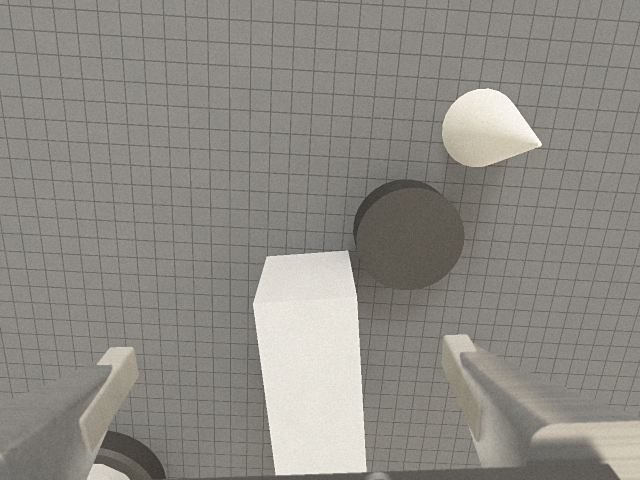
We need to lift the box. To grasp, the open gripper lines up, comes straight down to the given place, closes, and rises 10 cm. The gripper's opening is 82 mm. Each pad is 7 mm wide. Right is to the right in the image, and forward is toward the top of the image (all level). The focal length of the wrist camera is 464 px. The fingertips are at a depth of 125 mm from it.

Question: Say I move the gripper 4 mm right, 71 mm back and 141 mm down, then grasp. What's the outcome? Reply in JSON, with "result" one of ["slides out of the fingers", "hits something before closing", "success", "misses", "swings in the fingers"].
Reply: {"result": "success"}

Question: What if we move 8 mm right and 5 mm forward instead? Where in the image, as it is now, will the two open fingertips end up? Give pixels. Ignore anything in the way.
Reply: (163, 344) and (472, 332)
